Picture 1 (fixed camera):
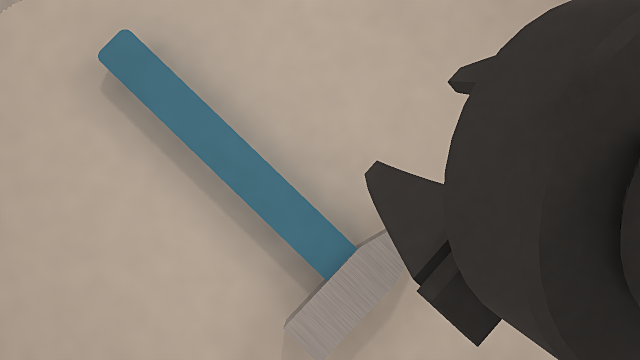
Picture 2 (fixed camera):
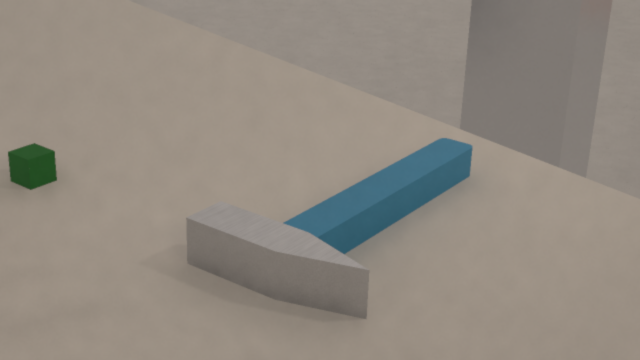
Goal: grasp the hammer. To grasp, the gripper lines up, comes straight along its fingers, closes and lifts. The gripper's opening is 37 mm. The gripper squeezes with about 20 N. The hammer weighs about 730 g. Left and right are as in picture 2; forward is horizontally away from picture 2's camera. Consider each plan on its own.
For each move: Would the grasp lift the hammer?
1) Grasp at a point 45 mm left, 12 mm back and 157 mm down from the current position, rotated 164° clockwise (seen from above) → No
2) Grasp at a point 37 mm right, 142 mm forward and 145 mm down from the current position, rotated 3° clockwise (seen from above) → No
